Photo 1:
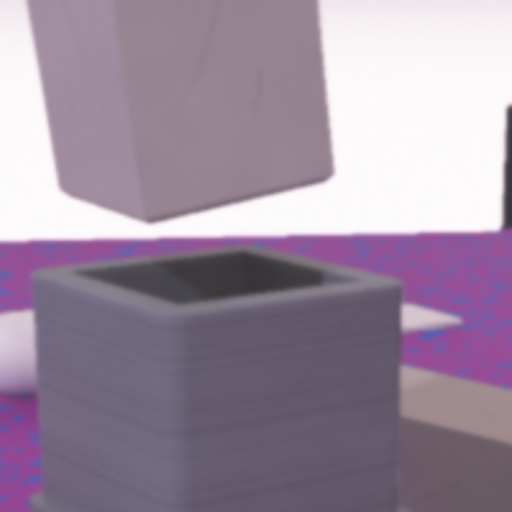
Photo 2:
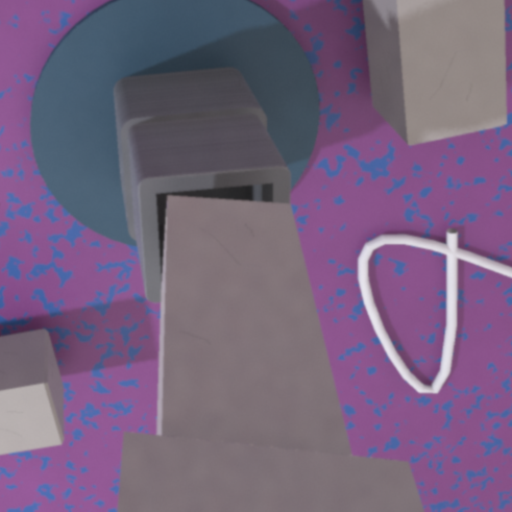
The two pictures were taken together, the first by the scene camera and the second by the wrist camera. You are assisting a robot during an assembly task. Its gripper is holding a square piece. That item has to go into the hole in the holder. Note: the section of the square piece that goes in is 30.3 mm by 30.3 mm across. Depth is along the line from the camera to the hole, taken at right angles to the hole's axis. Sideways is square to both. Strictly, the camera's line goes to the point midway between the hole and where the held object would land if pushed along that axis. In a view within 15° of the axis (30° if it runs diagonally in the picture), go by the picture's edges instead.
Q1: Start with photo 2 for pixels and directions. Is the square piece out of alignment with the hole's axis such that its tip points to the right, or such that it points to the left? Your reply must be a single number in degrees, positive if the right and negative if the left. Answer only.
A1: 8
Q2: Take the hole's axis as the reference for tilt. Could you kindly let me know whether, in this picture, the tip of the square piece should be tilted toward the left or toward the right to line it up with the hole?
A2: The tip should be tilted toward the left.
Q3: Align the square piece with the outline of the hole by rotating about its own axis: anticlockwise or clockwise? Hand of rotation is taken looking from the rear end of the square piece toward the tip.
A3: anticlockwise
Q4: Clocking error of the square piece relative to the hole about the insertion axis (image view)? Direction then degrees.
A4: CW 6 deg
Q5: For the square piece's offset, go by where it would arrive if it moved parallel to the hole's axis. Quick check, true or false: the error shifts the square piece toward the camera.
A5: True
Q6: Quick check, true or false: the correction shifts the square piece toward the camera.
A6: False
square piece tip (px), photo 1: (195,191)
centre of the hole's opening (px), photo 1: (214,275)
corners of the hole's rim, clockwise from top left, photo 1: (67,271), (243,250), (365,280), (179,305)
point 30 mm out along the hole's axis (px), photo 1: (210,60)
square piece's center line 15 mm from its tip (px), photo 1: (180,85)
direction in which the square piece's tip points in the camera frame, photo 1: [0.12, 0.90, 0.43]
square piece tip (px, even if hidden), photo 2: (223,247)
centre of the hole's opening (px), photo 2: (215,237)
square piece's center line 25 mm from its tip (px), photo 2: (228,308)
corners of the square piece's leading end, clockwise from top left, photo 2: (171,197), (284,205), (272,295), (165,287)
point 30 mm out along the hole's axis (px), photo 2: (238,306)
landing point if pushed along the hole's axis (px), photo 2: (214,223)
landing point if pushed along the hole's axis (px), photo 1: (196,271)
